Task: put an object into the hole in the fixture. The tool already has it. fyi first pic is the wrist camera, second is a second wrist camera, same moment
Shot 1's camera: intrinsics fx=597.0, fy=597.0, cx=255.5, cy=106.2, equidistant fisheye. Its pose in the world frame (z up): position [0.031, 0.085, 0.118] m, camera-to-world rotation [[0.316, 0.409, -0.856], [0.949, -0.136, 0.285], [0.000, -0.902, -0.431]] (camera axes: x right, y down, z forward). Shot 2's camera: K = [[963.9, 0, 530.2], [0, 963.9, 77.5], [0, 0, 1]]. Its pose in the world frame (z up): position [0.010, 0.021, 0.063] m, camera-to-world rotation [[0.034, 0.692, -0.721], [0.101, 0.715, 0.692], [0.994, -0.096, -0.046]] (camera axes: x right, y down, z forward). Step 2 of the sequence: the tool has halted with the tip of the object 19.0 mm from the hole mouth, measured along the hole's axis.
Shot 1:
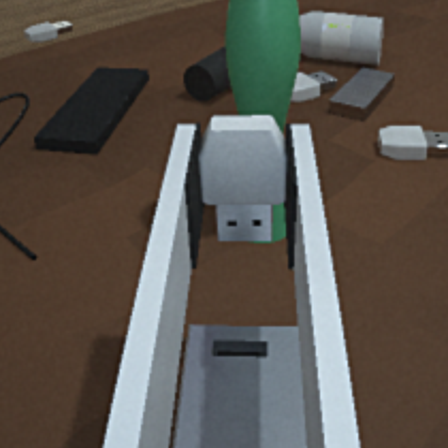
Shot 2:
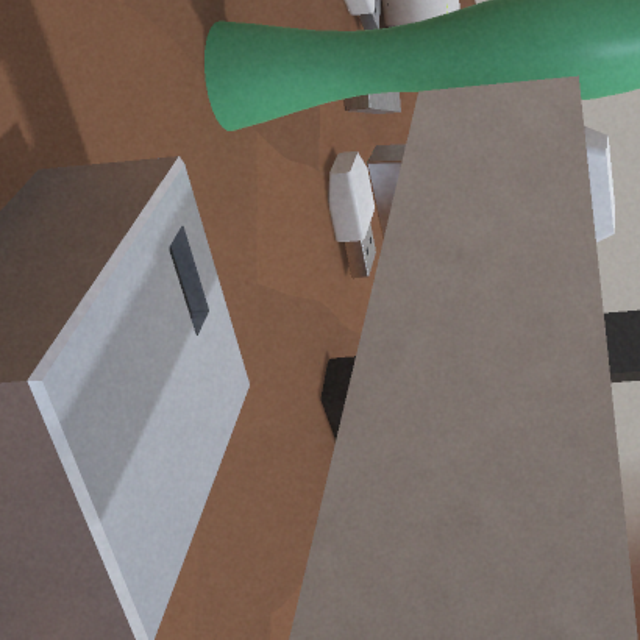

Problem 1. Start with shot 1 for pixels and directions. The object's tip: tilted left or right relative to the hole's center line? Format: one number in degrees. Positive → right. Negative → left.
1

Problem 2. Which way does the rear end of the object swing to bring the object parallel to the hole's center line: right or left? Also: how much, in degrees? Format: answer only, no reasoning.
right, 1°

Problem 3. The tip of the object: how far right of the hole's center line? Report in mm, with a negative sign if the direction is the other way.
2

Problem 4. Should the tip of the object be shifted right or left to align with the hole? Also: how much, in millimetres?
left, 2 mm

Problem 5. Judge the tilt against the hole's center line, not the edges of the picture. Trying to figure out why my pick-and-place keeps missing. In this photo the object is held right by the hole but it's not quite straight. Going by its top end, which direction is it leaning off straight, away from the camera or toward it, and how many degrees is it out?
Toward the camera, 6°

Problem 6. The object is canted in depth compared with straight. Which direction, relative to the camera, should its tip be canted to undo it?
Toward the camera

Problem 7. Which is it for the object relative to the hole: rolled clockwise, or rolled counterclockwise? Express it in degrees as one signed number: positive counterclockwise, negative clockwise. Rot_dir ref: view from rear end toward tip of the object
1

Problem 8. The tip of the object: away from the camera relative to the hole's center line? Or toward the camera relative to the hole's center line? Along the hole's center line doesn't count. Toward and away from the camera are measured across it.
away

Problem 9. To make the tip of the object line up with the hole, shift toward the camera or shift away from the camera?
toward

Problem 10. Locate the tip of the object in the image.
(245, 235)

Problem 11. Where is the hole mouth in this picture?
(239, 348)

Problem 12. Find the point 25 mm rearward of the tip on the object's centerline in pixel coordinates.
(242, 143)

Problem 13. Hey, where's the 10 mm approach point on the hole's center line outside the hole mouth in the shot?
(238, 317)

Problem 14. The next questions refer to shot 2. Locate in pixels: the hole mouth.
(189, 280)

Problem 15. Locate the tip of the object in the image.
(378, 193)

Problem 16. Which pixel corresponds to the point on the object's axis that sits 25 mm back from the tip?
(572, 186)

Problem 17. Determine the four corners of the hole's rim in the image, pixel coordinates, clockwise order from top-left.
(183, 223), (209, 310), (196, 337), (168, 248)

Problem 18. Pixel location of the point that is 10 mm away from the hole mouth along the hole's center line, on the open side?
(276, 273)

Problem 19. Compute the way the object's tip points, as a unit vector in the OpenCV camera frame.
[-0.99, 0.06, 0.15]

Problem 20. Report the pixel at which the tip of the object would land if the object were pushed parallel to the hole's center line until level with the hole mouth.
(233, 207)

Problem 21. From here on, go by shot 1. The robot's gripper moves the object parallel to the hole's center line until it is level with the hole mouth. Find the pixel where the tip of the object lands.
(245, 296)

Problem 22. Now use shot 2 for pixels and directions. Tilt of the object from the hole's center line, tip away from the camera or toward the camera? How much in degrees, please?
away, 5°

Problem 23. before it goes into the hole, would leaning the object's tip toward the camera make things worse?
no
